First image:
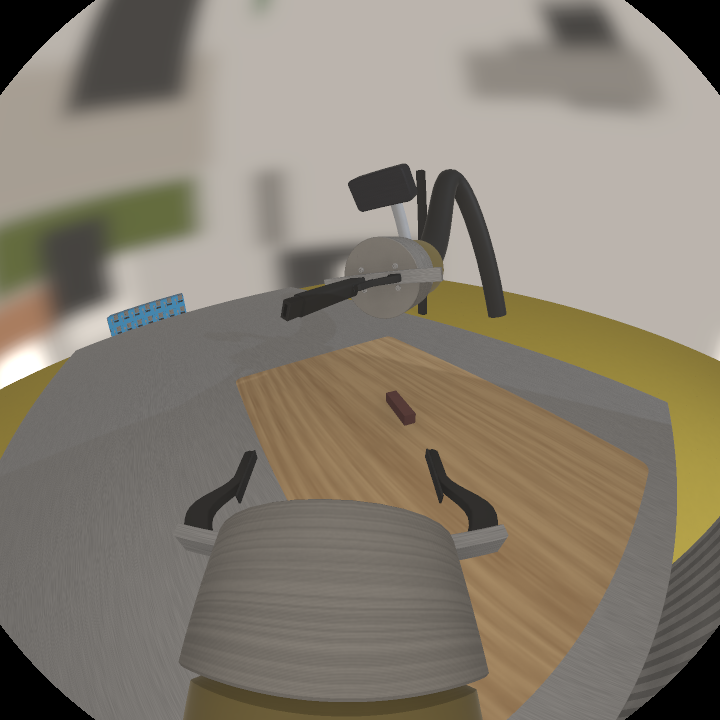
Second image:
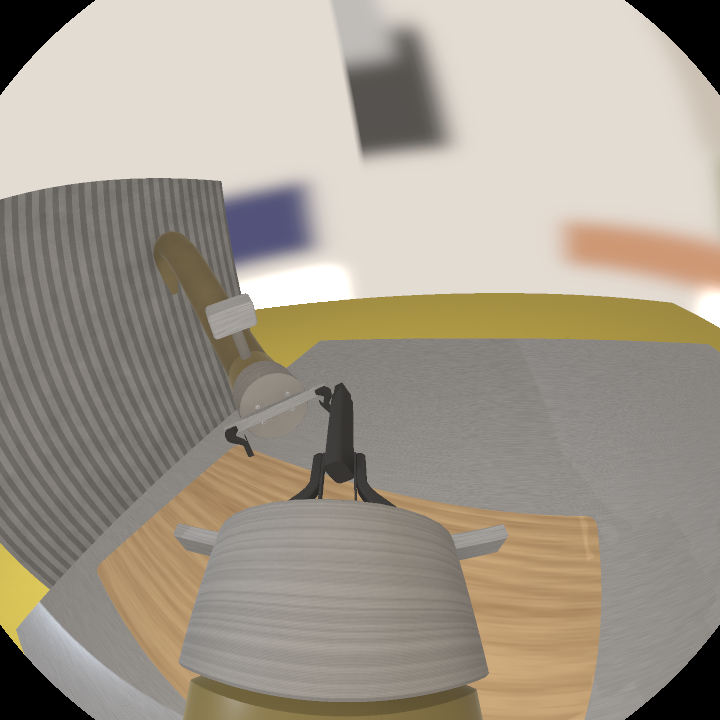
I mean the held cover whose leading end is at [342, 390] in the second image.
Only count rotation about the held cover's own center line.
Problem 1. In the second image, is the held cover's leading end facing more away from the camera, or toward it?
Away
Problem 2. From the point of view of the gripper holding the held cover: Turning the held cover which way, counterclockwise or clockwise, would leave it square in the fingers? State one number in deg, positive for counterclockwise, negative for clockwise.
-30
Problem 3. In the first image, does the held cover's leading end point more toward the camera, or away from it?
Toward
